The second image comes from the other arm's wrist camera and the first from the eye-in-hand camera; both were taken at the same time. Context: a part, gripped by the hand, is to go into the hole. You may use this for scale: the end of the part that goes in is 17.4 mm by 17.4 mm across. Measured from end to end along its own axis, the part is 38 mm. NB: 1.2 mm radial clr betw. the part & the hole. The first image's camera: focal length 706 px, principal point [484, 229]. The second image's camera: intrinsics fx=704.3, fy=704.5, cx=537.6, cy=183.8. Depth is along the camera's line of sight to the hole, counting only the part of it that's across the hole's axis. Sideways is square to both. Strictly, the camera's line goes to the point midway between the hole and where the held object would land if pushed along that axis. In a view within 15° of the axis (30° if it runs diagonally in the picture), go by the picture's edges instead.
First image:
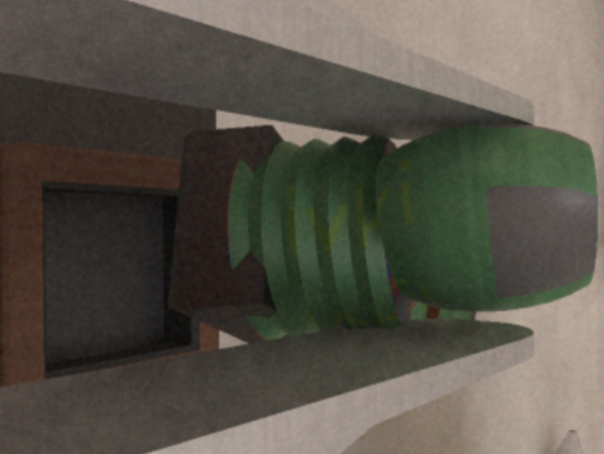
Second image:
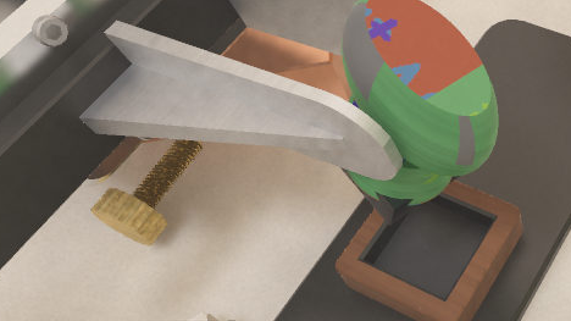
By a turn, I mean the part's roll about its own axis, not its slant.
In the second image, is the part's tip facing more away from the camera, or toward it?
away

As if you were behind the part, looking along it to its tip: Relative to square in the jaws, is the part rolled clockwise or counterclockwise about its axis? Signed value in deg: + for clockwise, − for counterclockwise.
19.1

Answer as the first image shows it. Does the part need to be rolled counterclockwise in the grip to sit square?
yes
